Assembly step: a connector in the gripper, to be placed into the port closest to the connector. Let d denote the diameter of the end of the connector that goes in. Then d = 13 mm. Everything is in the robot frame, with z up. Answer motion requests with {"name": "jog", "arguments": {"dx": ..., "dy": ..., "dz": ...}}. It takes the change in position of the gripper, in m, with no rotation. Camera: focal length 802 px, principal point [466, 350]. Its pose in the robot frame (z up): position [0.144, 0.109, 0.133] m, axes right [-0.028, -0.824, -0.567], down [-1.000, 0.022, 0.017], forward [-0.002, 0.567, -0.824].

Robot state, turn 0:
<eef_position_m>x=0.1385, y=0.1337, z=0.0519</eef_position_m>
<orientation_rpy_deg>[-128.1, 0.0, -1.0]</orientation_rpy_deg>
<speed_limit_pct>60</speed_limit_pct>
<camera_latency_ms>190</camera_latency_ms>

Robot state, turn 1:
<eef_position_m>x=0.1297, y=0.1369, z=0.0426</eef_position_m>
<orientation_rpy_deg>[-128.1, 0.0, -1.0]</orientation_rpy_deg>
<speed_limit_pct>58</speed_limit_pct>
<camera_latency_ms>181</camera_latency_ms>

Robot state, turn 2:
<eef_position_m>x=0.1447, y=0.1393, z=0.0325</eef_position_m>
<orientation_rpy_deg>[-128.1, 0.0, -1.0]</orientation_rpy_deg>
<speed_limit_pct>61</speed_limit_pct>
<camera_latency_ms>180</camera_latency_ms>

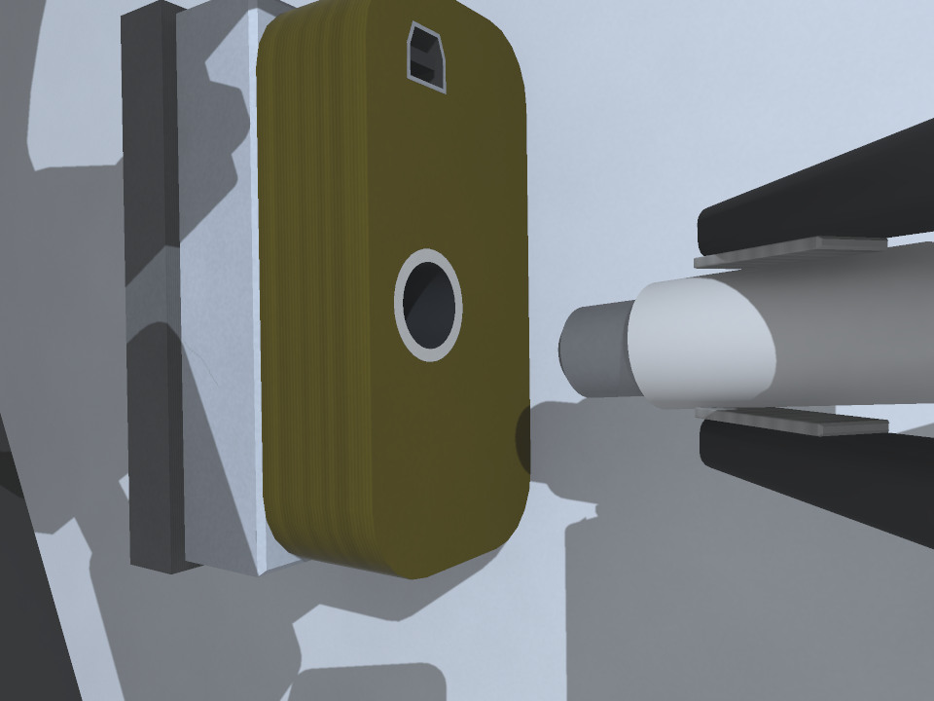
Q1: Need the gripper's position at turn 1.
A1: x=0.1297, y=0.1369, z=0.0426

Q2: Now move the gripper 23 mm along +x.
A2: {"name": "jog", "arguments": {"dx": 0.0230, "dy": 0.0000, "dz": 0.0000}}

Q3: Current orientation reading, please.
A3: [-128.1, 0.0, -1.0]

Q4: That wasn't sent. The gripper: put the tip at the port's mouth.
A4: {"name": "jog", "arguments": {"dx": 0.0079, "dy": 0.0232, "dz": 0.0041}}
